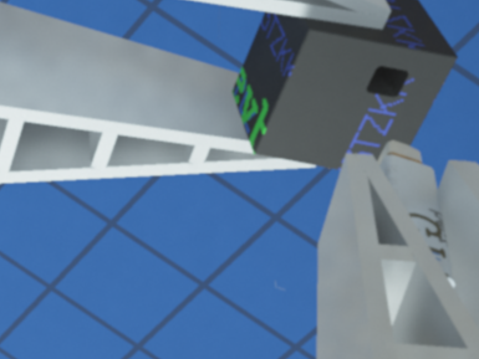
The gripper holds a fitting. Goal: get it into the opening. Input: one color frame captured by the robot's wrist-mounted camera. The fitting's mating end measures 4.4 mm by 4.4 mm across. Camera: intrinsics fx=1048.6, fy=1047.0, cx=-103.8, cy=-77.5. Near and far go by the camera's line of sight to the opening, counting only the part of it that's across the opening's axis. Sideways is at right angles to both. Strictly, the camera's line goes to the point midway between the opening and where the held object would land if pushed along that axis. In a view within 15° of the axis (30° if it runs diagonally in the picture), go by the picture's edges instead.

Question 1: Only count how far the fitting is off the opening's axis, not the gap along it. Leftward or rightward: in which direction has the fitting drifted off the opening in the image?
Leftward

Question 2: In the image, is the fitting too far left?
Yes

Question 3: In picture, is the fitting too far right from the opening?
No

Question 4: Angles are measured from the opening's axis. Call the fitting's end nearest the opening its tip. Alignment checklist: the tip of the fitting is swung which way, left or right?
right

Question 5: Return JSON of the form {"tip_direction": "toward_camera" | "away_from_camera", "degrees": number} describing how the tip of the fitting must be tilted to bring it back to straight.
{"tip_direction": "toward_camera", "degrees": 8.7}

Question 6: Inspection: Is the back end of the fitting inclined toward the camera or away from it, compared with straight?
The back end is inclined 8.7° toward the camera.

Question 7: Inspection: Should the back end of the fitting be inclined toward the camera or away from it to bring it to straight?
The back end should be inclined 8.7° away from the camera.

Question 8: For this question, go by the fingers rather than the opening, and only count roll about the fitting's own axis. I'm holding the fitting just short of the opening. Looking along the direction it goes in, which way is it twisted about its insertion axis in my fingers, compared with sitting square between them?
Clockwise

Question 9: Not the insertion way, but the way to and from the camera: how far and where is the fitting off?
1.9 mm too far from the camera

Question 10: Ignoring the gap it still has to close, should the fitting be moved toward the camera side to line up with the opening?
Yes
